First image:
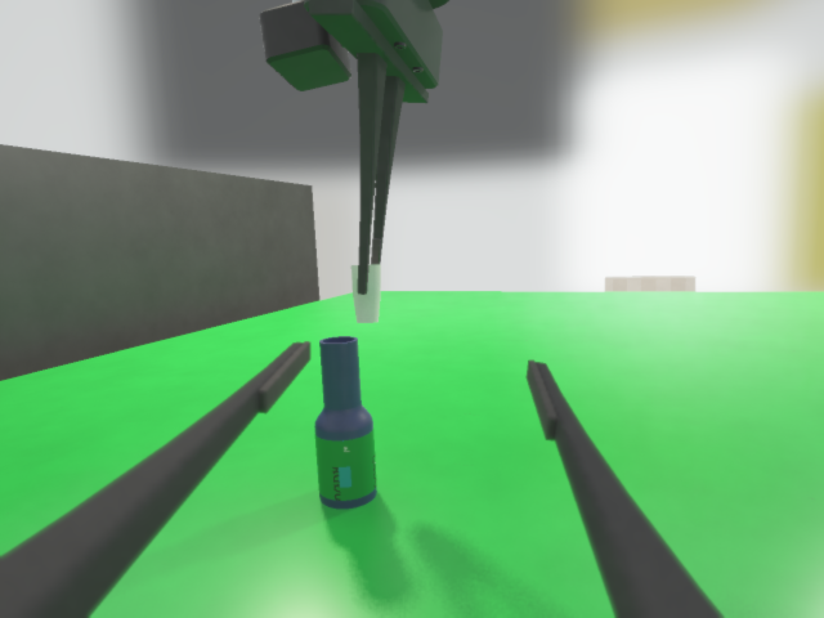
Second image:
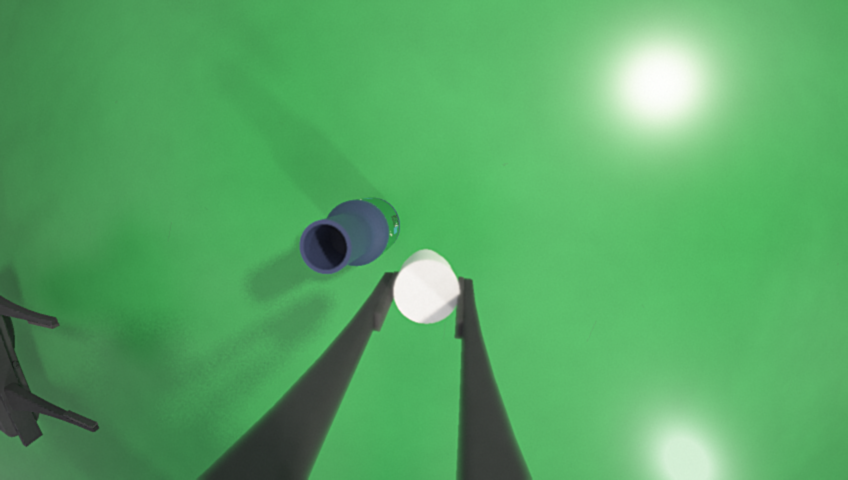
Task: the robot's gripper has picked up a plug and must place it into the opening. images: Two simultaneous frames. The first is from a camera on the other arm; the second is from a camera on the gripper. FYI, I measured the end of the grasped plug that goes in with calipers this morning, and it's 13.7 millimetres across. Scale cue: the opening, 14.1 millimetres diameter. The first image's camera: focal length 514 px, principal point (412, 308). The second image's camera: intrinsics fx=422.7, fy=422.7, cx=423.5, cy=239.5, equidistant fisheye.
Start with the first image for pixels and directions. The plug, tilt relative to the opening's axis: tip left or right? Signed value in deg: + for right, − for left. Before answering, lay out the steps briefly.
Tip at (367, 322)
10 mm back along its center line: (366, 301)
If it were straight, that would be at (366, 302)
The difference has a component of 0.6 px right
At about 2.05 px/mm, that's 0.6 / 2.05 = 0.3 mm
Its tail end leans asin(0.3 / 10) = 2° that way, so its tip points left
Answer: -2
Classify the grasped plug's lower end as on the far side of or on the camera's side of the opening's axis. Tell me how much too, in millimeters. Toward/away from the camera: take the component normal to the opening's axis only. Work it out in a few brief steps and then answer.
The first image: tip at (367, 322), opening at (338, 339)
The second image: tip at (425, 267), opening at (324, 247)
Let g be the gap along the axis, d the offset away from the first image's camera, and s the offset to the right in the first image
s ≈ 13.7 mm
In the first image it looks 7.6 mm out along the axis: 0.98 g + 0.19 d - 0.01 s = 7.6
In the second image it looks -23.4 mm out along the axis: 0.34 g - 0.93 d + 0.12 s = -23.4
Solving: g = 2.5 mm, d = 27.8 mm
Answer: Far side, 27.8 mm
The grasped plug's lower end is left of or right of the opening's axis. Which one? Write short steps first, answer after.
Tip at (367, 322), opening at (338, 339)
Gap along the axis ≈ 2.4 mm
Pushed straight in, it lands at (367, 327)
Its miss has a component of 29.8 px right
Scale that way ≈ 2.17 px/mm
Offset = 29.8 / 2.17 = 13.7 mm
Answer: Right
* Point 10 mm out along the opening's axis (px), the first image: (337, 317)
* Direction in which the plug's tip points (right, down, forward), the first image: [0.02, 1.00, 0.06]
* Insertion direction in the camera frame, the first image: [0.04, 0.99, 0.14]
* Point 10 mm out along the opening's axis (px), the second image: (313, 252)
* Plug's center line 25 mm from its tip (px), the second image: (426, 289)
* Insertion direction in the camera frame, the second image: [0.08, -0.12, 0.99]
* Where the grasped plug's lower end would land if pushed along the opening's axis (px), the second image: (426, 266)
